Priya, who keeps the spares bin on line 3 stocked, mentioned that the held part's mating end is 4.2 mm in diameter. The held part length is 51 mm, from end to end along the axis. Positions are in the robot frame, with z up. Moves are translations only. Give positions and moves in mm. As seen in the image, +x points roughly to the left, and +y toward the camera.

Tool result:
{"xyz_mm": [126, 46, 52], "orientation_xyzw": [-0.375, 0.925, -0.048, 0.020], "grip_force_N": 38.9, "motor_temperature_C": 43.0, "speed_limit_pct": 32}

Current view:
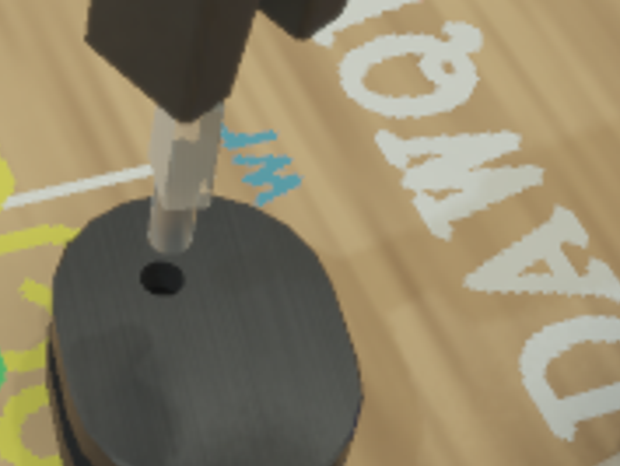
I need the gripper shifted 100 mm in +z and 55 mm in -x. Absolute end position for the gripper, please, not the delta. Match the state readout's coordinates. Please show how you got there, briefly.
Now at [126, 46, 52]
Move by [-55, 0, 100]
x: 126 - 55 = 71
y: 46 + 0 = 46
z: 52 + 100 = 152
Answer: [71, 46, 152]
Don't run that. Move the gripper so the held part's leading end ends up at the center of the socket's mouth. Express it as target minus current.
[-1, -4, -11]
